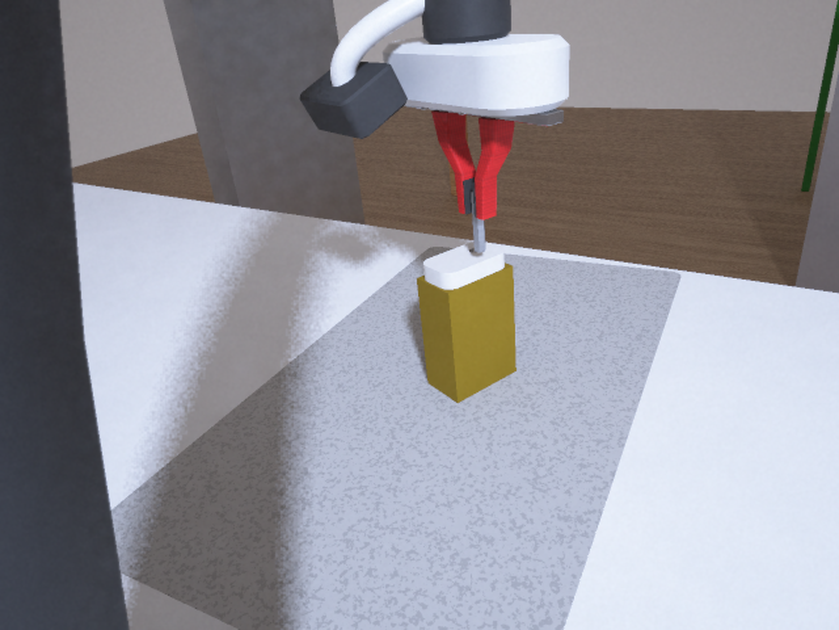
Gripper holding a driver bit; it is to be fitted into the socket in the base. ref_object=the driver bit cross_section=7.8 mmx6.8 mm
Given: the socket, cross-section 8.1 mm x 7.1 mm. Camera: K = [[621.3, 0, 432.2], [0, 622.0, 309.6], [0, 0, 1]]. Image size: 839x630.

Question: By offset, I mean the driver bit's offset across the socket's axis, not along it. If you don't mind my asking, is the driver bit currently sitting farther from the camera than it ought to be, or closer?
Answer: closer
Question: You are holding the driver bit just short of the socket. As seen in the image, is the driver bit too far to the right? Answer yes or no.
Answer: Yes
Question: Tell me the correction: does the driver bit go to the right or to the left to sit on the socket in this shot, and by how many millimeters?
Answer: To the left, 3.8 millimeters
